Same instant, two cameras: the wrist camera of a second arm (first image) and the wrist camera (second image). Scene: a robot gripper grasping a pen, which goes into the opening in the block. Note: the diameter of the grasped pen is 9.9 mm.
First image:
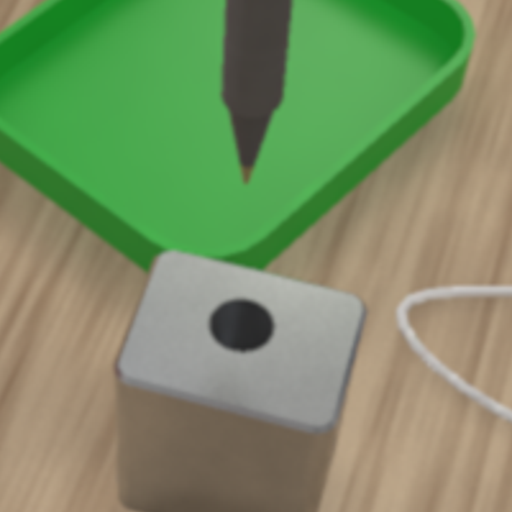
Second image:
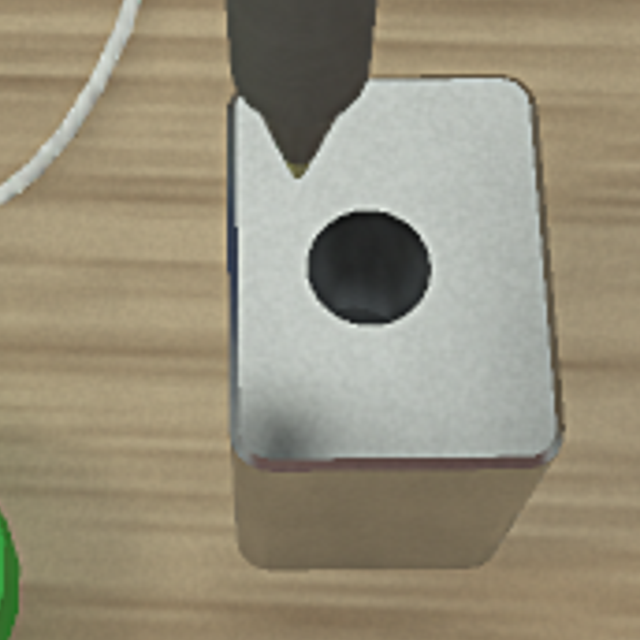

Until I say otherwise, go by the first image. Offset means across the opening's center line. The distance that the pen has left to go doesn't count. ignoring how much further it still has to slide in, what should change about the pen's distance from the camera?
make it closer

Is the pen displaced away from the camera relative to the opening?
Yes

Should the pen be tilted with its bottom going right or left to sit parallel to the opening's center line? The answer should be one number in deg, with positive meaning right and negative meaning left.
-0.9

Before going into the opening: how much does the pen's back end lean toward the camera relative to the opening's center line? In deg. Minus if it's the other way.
-0.9

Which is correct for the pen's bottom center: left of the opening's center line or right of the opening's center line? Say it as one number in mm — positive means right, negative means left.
-1.7

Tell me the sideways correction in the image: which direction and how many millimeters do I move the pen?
Right, 1.7 mm
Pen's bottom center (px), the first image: (245, 182)
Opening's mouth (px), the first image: (241, 325)
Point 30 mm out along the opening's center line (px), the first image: (252, 222)
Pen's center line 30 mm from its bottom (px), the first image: (255, 49)
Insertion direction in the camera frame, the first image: [0.01, 0.55, 0.83]
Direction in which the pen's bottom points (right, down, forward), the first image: [0.02, 0.56, 0.83]
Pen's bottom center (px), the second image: (297, 173)
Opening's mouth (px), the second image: (368, 267)
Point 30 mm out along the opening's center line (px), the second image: (389, 139)
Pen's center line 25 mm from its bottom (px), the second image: (300, 32)
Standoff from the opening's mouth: 30.7 mm
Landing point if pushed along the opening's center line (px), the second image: (291, 299)
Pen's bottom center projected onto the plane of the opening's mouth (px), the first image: (235, 289)

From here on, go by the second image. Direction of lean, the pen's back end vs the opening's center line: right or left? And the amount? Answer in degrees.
Left, 0.6 degrees

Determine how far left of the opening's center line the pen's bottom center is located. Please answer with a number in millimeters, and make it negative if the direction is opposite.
7.1

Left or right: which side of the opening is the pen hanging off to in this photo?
left
